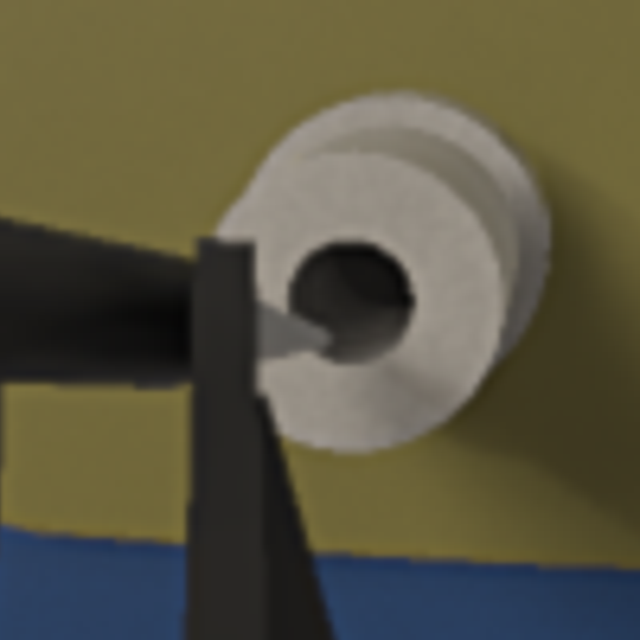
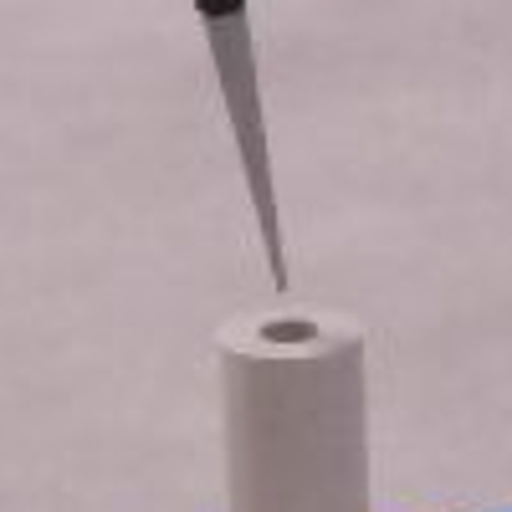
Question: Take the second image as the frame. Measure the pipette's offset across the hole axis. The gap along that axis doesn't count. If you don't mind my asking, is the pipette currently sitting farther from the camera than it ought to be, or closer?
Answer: closer

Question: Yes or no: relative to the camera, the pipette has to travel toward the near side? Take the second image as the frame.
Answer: No

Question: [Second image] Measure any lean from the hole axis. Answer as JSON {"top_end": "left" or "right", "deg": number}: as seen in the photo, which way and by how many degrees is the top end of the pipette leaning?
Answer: {"top_end": "left", "deg": 8.8}

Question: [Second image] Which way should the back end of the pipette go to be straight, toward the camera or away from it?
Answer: Toward the camera, by 4.9°.

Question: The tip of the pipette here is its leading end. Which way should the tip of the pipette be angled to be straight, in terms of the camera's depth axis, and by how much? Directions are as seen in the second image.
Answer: Away from the camera, 4.9°

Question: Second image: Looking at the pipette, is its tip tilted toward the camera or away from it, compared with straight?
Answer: toward
